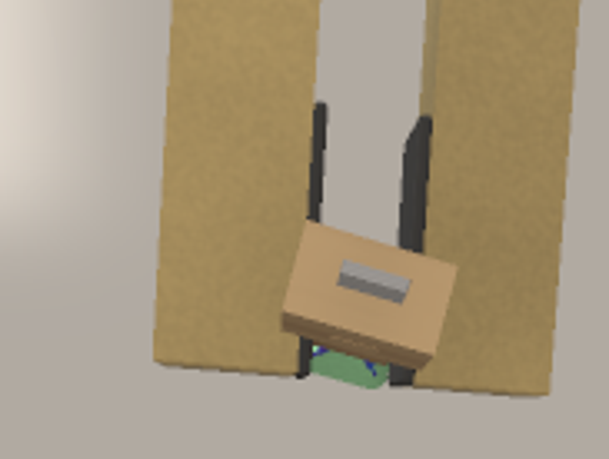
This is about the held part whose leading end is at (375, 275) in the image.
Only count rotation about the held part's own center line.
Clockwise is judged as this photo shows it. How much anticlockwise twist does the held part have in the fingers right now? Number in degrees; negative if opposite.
-11.4
